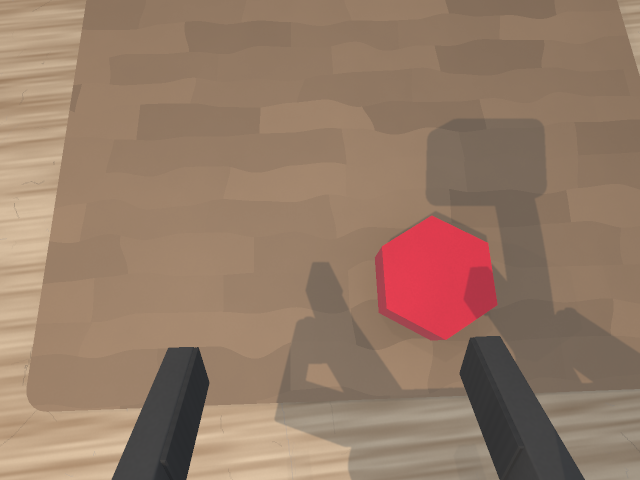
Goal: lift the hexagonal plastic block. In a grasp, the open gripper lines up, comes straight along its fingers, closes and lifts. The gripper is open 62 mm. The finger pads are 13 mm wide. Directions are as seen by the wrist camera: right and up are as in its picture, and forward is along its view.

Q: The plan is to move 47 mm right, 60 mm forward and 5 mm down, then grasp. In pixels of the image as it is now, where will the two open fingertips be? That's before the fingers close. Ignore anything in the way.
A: [368, 327] and [524, 321]

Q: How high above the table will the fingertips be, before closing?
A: 32 mm

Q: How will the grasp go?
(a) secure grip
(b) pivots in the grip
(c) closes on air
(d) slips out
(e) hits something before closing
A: c

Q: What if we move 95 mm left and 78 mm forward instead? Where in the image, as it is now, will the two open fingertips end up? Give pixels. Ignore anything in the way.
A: [43, 307] and [183, 302]

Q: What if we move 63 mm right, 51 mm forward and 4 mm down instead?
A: [415, 330] and [580, 324]
